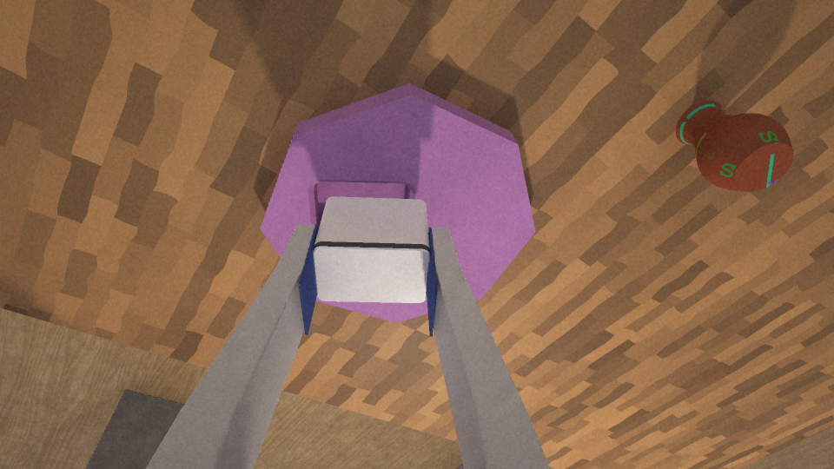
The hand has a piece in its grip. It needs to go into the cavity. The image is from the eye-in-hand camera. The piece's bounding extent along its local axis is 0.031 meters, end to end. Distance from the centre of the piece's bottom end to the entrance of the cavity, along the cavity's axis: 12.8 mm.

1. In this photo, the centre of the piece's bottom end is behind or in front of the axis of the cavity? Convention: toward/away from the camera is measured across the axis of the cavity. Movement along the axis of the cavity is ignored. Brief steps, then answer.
Leading end at [376, 223], cavity at [362, 211]
Gap along the axis ≈ 12.8 mm
Pushed straight in, it lands at [376, 205]
Its miss has a component of 6.3 px toward the viewer
Scale that way ≈ 2.03 px/mm
Offset = 6.3 / 2.03 = 3.1 mm
Answer: in front
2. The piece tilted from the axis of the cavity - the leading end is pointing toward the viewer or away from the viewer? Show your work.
Leading end at [376, 223]
30 mm back along its center line: [372, 275]
If it were straight, that would be at [377, 277]
The difference has a component of 2.1 px toward the viewer
At about 2.23 px/mm, that's 2.1 / 2.23 = 0.9 mm
Its rear end leans asin(0.9 / 30) = 2° that way, so its leading end points away from the viewer
Answer: away
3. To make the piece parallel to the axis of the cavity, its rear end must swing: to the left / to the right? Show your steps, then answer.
Leading end at [376, 223]
30 mm back along its center line: [372, 275]
If it were straight, that would be at [377, 277]
The difference has a component of 5.0 px to the left
At about 3.05 px/mm, that's 5.0 / 3.05 = 1.6 mm
Its rear end leans asin(1.6 / 30) = 3° that way, so its leading end points to the right
Answer: right
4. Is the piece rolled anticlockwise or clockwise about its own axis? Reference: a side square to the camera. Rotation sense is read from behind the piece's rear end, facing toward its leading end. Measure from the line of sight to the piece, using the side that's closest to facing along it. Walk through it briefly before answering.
Across its leading end, its midline runs from [329, 222] to [423, 225]
Square to the camera, that would run from [328, 219] to [423, 227]
So it's rolled about 4° anticlockwise
Answer: anticlockwise
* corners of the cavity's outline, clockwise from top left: [312, 184], [410, 186], [407, 235], [316, 234]
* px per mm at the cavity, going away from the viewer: 2.0
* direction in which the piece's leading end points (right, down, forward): [-0.03, -0.58, 0.81]
